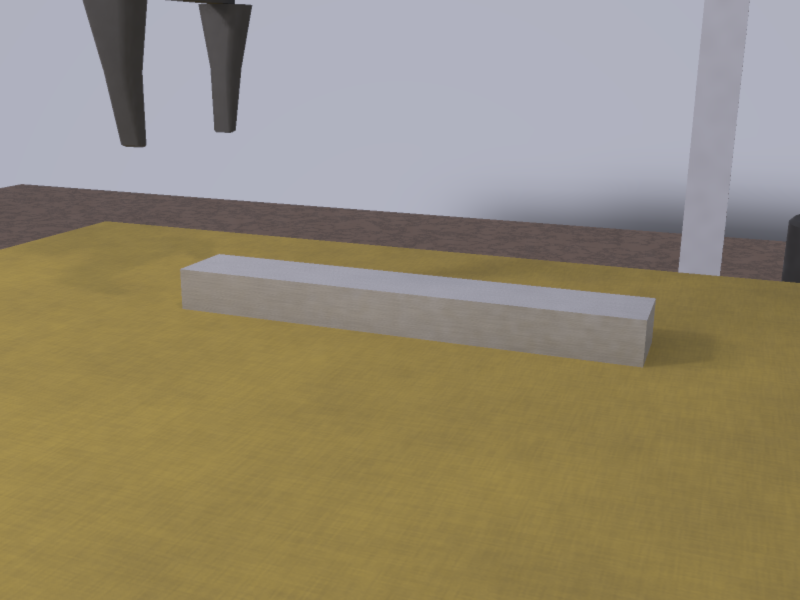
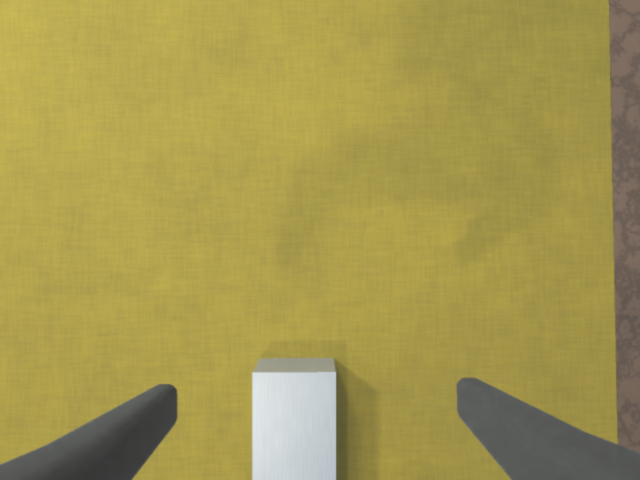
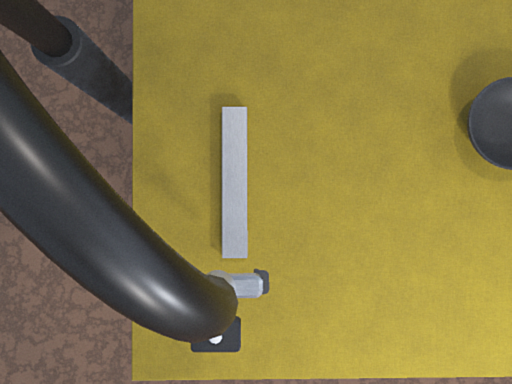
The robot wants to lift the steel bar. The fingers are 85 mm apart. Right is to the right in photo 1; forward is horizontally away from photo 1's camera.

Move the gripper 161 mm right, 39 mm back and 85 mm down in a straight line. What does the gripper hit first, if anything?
The steel bar
